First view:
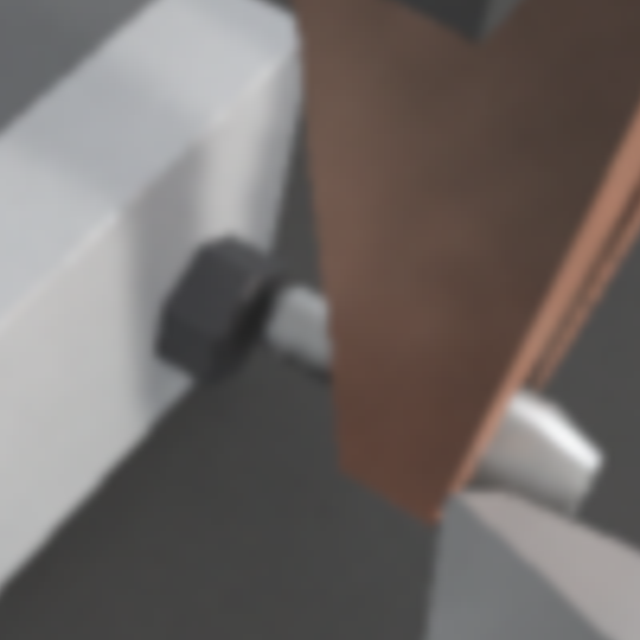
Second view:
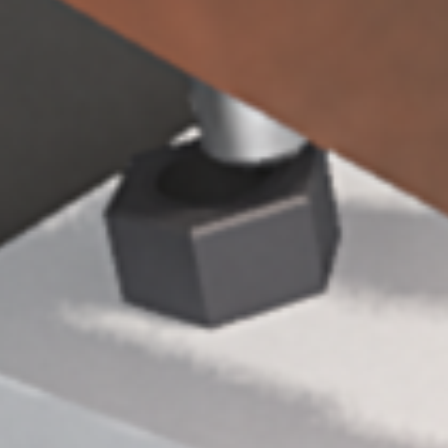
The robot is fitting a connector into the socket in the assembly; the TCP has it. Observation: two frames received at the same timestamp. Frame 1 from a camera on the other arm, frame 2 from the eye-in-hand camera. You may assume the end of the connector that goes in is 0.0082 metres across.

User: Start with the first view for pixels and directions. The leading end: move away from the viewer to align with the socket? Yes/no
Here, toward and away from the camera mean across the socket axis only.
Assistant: Yes

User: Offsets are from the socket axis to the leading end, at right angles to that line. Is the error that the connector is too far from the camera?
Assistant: No

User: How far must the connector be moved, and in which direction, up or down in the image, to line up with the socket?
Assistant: 2.7 mm down

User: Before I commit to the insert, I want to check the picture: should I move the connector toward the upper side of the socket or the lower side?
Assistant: Move it toward the lower side in the picture.

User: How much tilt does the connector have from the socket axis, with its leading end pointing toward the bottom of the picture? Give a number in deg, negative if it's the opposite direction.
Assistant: 1

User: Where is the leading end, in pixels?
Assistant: [274, 314]

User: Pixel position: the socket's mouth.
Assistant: [249, 327]

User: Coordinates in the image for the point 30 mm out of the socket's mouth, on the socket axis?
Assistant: [474, 460]

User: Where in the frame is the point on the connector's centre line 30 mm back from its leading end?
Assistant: [509, 444]

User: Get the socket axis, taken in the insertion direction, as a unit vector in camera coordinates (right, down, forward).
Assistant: [-0.79, -0.51, 0.33]

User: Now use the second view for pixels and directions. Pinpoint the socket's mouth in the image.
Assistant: [215, 174]

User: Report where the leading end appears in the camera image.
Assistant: [262, 147]

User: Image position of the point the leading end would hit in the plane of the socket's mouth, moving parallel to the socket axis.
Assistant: [268, 183]

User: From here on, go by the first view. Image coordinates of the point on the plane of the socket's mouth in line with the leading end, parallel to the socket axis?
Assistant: [253, 301]

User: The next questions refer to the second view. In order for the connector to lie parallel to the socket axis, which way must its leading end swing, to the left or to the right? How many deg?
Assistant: Left, 1°

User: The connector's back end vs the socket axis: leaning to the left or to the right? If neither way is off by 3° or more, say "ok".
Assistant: ok
